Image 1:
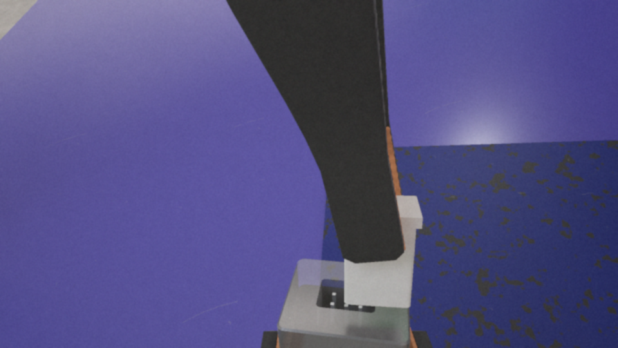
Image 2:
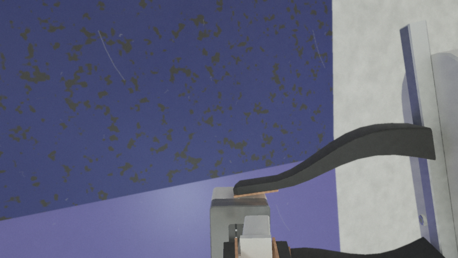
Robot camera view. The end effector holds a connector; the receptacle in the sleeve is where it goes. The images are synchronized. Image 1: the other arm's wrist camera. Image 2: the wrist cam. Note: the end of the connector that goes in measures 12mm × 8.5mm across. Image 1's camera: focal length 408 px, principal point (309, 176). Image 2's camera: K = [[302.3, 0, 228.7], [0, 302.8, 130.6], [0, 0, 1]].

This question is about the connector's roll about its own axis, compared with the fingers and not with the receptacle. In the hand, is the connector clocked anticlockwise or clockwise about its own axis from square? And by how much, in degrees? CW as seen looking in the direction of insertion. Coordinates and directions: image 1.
Anticlockwise, 3°
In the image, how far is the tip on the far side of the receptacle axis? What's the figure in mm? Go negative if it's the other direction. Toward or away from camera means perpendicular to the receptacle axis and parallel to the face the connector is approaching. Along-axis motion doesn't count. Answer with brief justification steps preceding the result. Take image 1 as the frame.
Image 1: tip at (376, 292), receptacle at (346, 294)
Image 2: tip at (257, 231), receptacle at (240, 239)
Let g be the gap along the axis, d the offset away from image 1's camera, and s the offset to the right in image 1
s ≈ 5.9 mm
In image 1 it looks 0.6 mm out along the axis: 0.73 g + 0.68 d - 0.03 s = 0.6
In image 2 it looks 6.3 mm across the axis (right is positive): -1.0 d + 0.01 s = 6.3
Solving: g = 6.9 mm, d = -6.2 mm
=> -6.2
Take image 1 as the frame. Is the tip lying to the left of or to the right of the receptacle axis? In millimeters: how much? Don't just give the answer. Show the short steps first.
Tip at (376, 292), receptacle at (346, 294)
Gap along the axis ≈ 6.8 mm
Pushed straight in, it lands at (375, 319)
Its miss has a component of 28.8 px to the right
Scale that way ≈ 4.88 px/mm
Offset = 28.8 / 4.88 = 5.9 mm
=> Right, 5.9 mm
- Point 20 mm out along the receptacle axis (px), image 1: (347, 215)
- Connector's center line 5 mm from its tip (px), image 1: (377, 270)
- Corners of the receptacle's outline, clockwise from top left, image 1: (321, 278), (376, 283), (375, 313), (315, 306)
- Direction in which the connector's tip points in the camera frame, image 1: [0.02, 0.93, 0.35]
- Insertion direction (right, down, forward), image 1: [0.03, 0.89, 0.45]
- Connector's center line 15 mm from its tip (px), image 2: (257, 254)
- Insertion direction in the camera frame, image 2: [0.00, -0.11, 0.99]
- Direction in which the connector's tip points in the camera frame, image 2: [0.11, -0.12, 0.99]
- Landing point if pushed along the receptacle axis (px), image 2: (256, 223)
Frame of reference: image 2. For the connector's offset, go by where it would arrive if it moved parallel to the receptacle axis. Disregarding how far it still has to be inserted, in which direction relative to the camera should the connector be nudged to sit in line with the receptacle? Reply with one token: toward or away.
away
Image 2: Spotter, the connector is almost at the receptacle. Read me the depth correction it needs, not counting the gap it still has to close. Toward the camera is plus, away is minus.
-5.4 mm
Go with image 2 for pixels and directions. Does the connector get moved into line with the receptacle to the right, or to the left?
left
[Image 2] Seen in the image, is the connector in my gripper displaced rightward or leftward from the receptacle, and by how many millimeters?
Rightward, 6.6 mm
